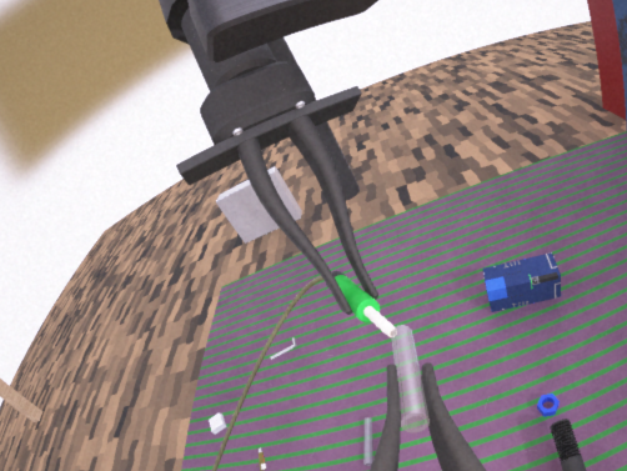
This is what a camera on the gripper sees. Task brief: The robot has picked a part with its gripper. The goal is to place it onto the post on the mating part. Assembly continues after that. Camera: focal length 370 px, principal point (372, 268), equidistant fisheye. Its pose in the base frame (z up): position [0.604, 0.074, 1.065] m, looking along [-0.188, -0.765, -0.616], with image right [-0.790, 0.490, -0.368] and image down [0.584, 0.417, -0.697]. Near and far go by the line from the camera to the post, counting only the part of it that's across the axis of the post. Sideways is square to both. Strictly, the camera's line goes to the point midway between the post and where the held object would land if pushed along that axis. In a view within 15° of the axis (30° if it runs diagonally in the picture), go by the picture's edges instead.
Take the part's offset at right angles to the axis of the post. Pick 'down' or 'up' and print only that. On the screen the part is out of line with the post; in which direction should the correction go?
down

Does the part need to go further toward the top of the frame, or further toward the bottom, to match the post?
Further toward the bottom

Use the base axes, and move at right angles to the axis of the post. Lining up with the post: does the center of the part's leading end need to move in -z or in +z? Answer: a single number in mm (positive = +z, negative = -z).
1.8

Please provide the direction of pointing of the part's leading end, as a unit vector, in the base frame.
[-0.38, -0.87, -0.32]

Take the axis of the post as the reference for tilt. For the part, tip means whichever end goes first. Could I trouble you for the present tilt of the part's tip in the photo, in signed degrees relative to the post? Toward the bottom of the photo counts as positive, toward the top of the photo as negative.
-20.0°

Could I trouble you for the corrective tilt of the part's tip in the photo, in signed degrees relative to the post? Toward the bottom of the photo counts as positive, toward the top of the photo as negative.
+20.0°

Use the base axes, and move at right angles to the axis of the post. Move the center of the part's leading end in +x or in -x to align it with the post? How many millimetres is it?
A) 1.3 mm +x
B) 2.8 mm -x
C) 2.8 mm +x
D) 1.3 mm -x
C

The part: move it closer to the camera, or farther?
Closer

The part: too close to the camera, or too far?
Too far

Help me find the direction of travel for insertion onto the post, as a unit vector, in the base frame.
[0.00, -0.98, -0.21]

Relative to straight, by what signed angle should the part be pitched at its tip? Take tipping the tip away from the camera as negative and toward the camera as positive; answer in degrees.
+12.8°

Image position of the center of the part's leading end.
(401, 333)

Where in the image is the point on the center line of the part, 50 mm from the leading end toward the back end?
(414, 415)

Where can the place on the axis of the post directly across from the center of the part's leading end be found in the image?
(394, 334)

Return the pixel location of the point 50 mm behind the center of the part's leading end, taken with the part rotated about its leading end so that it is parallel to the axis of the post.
(473, 394)

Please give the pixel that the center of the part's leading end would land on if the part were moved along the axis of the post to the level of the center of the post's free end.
(399, 332)

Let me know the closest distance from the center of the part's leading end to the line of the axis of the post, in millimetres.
3.3 mm
